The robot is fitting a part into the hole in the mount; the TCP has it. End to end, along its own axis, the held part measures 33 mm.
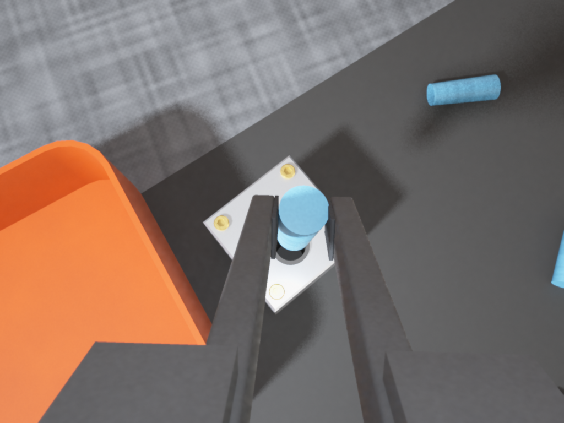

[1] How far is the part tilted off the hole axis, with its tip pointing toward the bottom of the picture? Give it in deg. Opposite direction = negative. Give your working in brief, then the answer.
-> Tip at (293, 233)
30 mm back along its center line: (303, 212)
If it were straight, that would be at (297, 210)
The difference has a component of 1.7 px toward the bottom of the picture
At about 3.93 px/mm, that's 1.7 / 3.93 = 0.4 mm
Its upper end leans asin(0.4 / 30) = 1° that way, so its tip points toward the top of the picture
Final answer: -1
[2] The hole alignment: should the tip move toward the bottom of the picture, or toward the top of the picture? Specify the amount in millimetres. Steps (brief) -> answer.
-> Tip at (293, 233), hole at (290, 245)
Gap along the axis ≈ 44.4 mm
Pushed straight in, it lands at (291, 254)
Its miss has a component of 9.0 px toward the bottom of the picture
Scale that way ≈ 2.5 px/mm
Offset = 9.0 / 2.5 = 3.6 mm
Final answer: 3.6 mm up
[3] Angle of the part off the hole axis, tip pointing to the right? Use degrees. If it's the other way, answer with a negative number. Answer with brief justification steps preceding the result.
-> Tip at (293, 233)
30 mm back along its center line: (303, 212)
If it were straight, that would be at (297, 210)
The difference has a component of 5.9 px to the right
At about 4.04 px/mm, that's 5.9 / 4.04 = 1.5 mm
Its upper end leans asin(1.5 / 30) = 3° that way, so its tip points to the left
Final answer: -3
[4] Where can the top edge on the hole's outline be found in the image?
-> (290, 230)
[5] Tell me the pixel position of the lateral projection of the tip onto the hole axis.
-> (293, 221)
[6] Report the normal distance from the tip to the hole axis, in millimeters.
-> 3.6
